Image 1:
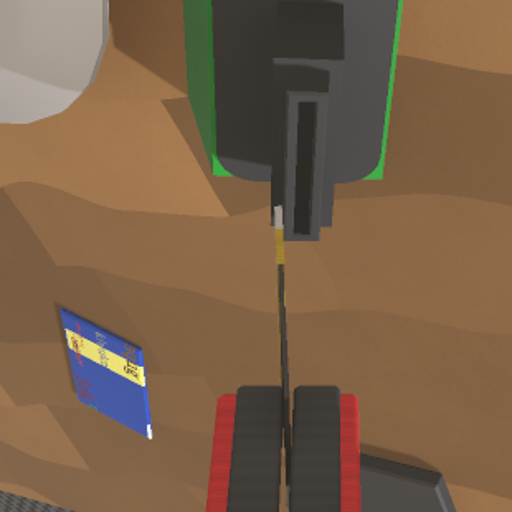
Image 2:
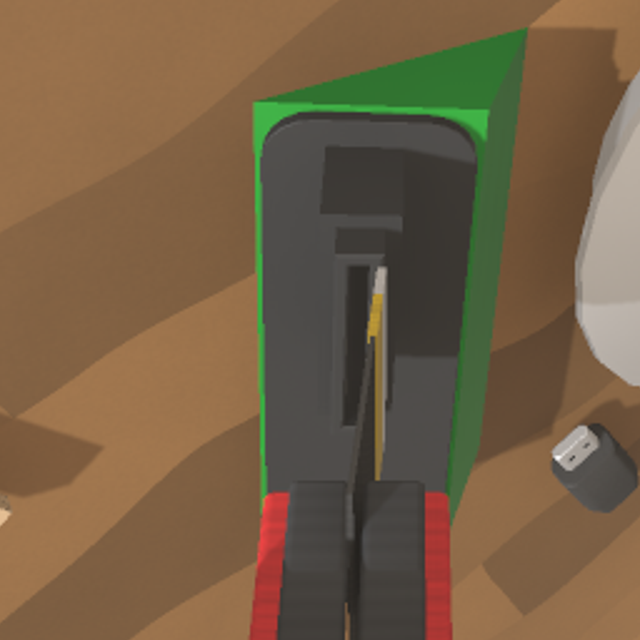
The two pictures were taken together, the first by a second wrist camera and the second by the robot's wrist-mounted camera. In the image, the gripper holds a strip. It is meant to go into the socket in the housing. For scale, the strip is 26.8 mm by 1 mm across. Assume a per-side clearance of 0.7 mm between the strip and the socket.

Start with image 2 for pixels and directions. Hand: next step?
Tilt the strip's rear end 5° right, pivoting on its leading end. Shift the strip 3 mm left and 10 mm to the far side. Then slide it straight in.

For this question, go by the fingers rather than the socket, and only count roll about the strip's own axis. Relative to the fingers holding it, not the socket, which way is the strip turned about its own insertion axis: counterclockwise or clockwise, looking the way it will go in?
Counterclockwise

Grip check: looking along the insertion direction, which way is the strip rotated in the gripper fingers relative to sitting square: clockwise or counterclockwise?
Counterclockwise

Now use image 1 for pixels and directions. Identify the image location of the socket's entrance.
[303, 173]

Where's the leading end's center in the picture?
[279, 267]

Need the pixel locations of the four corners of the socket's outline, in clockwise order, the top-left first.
[298, 102], [315, 103], [308, 235], [293, 235]

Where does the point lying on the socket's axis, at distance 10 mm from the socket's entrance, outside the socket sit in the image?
[302, 225]

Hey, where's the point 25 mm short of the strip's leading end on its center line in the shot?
[286, 426]

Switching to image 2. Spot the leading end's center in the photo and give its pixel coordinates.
[381, 354]

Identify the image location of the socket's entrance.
[356, 351]

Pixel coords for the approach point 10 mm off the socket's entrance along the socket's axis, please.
[353, 415]

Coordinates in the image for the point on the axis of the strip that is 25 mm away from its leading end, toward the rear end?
[355, 545]

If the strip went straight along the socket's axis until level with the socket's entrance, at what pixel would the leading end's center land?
[383, 294]

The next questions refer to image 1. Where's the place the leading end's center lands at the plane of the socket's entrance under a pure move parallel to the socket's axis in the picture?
[282, 216]
